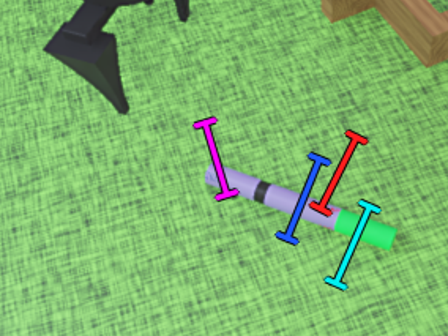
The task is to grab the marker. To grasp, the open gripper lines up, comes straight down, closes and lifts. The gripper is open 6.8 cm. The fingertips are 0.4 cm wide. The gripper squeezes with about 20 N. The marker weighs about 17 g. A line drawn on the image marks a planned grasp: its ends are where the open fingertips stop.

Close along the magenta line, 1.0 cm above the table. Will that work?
No.
